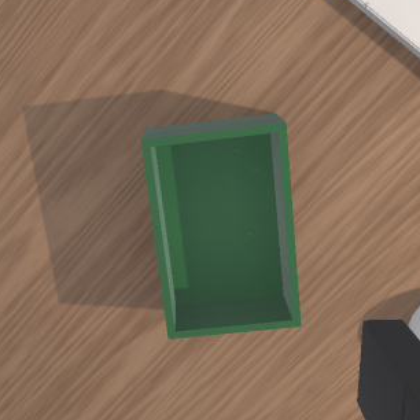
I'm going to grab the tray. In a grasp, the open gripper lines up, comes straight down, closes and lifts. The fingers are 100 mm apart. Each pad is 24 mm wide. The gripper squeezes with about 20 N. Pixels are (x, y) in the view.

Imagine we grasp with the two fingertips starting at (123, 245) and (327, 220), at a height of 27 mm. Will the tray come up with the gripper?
Yes
